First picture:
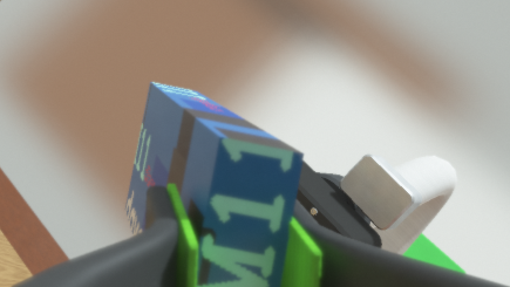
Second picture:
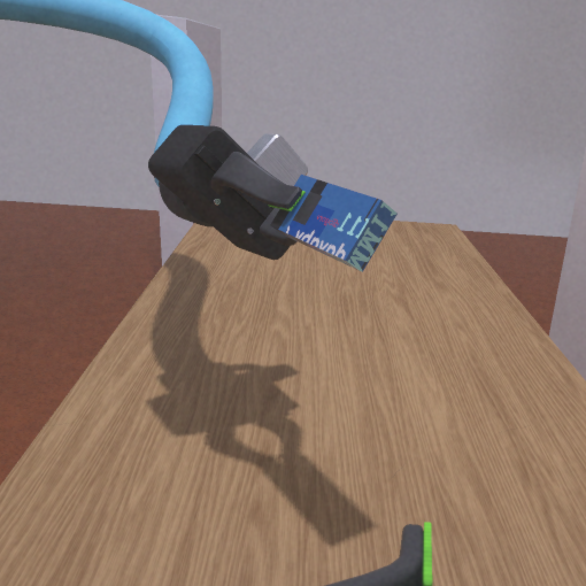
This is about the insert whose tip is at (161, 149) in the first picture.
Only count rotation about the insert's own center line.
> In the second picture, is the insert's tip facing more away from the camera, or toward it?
Toward

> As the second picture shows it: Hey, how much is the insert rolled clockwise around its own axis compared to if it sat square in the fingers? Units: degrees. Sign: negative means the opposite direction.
-9

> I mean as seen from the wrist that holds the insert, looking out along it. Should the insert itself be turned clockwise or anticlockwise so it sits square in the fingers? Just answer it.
Anticlockwise

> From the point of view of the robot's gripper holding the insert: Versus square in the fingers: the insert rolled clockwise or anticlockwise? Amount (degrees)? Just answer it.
Clockwise, 9 degrees

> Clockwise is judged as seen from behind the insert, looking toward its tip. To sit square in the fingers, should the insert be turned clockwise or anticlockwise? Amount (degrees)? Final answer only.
Anticlockwise, 9 degrees
